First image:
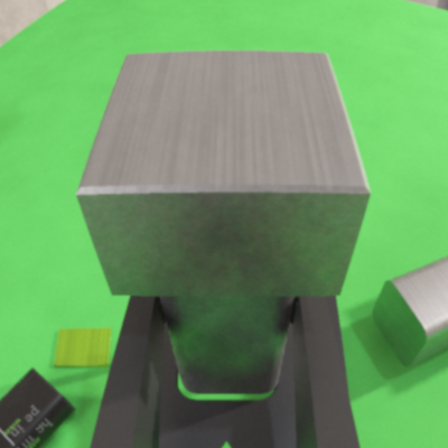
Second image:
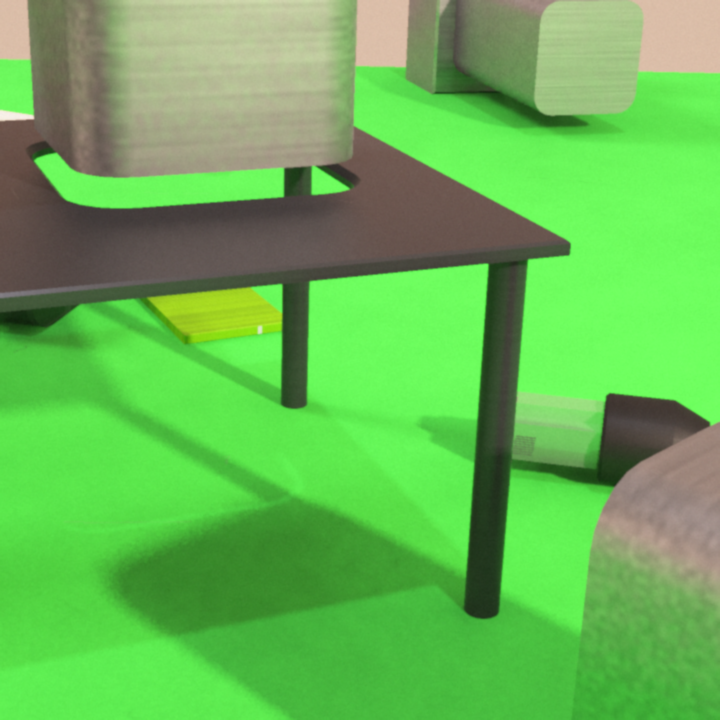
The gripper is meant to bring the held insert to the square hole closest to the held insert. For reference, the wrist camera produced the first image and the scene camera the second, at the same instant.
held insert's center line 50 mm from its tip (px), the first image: (228, 280)
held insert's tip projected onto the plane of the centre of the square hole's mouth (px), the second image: (189, 165)
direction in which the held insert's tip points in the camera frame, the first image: [0.00, 0.62, 0.79]
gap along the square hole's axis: 3.9 mm
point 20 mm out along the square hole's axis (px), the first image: (226, 331)
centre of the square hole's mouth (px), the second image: (188, 163)
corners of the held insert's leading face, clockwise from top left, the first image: (185, 310), (275, 310), (279, 393), (179, 393)
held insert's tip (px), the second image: (189, 139)
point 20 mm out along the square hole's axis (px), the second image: (186, 23)
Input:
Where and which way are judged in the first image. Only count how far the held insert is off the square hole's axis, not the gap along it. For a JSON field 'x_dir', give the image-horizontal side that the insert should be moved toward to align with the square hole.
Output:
left
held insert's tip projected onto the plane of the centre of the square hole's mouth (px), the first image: (229, 354)
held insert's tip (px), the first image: (229, 350)
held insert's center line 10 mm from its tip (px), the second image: (188, 68)
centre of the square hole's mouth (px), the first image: (227, 354)
